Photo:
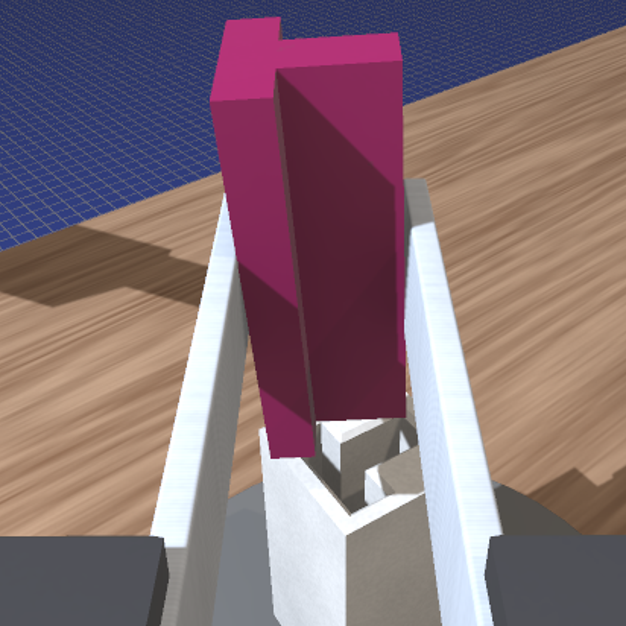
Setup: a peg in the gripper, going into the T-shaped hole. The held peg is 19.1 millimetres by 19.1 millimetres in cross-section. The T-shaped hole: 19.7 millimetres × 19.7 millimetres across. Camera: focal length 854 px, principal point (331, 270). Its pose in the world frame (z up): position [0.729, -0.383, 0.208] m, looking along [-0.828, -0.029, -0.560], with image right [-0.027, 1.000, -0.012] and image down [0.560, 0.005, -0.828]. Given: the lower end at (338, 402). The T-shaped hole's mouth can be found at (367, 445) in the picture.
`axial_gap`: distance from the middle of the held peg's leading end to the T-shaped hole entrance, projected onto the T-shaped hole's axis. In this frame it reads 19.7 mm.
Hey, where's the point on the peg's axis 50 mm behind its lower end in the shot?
(312, 93)

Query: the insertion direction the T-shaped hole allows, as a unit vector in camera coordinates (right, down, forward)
[0.01, 0.83, 0.56]

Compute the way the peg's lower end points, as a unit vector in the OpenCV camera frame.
[0.06, 0.77, 0.64]

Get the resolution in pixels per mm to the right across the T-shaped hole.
5.9

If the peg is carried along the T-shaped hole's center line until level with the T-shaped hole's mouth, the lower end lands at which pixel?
(339, 495)

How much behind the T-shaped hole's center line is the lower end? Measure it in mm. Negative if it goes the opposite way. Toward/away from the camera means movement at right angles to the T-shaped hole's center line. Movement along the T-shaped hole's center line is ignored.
-10.9

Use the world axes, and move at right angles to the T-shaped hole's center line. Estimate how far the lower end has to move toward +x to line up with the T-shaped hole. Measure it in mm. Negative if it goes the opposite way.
-10.9

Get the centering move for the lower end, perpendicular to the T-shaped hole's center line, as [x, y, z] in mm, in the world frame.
[-10.9, 4.5, 0.0]

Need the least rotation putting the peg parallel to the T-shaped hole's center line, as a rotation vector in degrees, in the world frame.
[-3, -6, 0]

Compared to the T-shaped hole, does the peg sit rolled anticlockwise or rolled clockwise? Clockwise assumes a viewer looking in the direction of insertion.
Clockwise

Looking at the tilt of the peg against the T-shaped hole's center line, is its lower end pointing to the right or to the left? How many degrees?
Right, 3°

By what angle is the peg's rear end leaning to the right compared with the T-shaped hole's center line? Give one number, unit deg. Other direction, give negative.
-3

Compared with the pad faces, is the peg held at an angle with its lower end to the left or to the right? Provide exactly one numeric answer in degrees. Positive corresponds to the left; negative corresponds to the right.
-4

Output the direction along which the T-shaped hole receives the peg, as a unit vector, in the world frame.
[0.00, 0.00, -1.00]

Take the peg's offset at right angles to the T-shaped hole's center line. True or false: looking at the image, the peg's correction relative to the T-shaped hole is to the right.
True

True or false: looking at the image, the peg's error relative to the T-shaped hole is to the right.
False

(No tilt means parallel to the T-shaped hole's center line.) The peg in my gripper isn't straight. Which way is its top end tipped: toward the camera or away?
Toward the camera.

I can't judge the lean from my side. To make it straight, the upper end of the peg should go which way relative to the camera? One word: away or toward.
away
